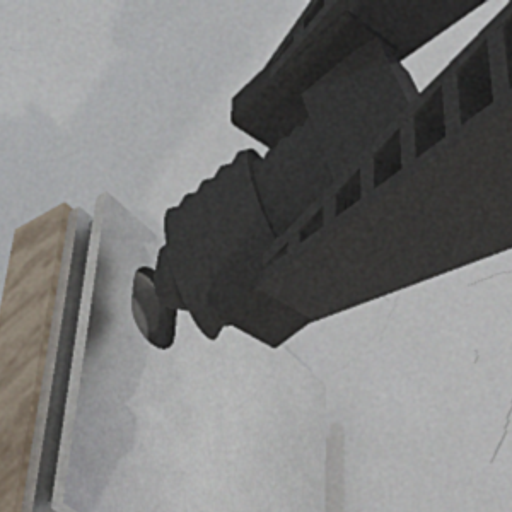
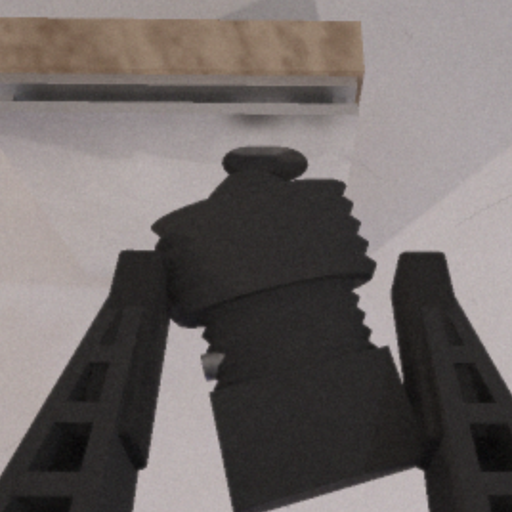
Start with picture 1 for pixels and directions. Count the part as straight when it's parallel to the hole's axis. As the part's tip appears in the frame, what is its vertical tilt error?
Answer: Tip tilted down
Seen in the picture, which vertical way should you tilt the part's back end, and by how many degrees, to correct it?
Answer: Down, 11°
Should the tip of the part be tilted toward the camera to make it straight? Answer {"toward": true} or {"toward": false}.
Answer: {"toward": false}
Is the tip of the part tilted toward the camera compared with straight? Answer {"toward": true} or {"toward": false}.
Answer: {"toward": true}
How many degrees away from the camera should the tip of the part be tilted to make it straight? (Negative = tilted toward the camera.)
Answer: 10°
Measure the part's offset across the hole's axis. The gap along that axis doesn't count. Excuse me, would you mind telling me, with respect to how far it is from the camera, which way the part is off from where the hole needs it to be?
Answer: Too near the camera
